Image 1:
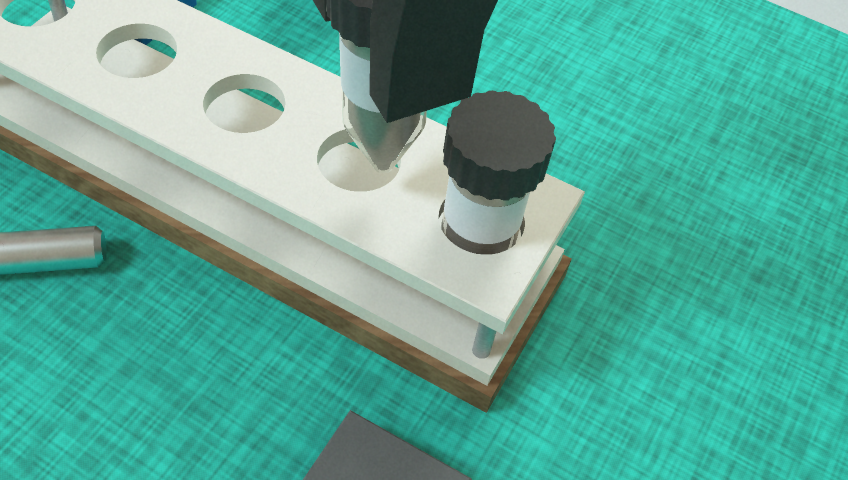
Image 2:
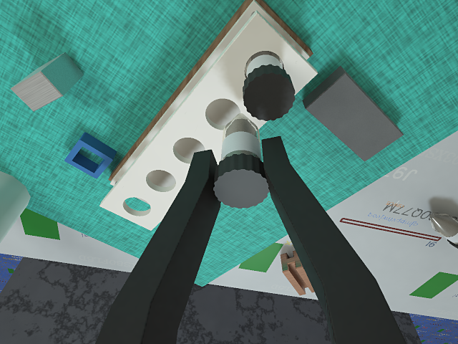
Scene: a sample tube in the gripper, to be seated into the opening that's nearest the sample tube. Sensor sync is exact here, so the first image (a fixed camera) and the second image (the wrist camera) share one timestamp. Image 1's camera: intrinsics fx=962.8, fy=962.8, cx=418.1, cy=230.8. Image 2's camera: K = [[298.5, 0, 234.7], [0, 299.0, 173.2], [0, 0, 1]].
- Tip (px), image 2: (240, 116)
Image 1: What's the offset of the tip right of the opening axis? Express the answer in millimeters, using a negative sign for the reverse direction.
6.5
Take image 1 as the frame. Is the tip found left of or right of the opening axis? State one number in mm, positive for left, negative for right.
-6.5
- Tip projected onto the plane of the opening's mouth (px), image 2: (240, 109)
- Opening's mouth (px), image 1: (359, 158)
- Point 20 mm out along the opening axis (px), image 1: (361, 107)
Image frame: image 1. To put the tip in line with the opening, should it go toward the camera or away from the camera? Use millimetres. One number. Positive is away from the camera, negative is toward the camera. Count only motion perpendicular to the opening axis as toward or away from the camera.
10.1
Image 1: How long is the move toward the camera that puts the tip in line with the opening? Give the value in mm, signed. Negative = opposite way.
-10.1
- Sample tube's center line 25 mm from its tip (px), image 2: (241, 141)
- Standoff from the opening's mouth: 9.6 mm
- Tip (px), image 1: (383, 165)
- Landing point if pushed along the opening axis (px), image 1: (381, 189)
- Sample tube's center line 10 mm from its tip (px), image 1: (383, 139)
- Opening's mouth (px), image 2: (223, 114)
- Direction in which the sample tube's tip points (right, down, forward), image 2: [0.01, -0.68, 0.74]
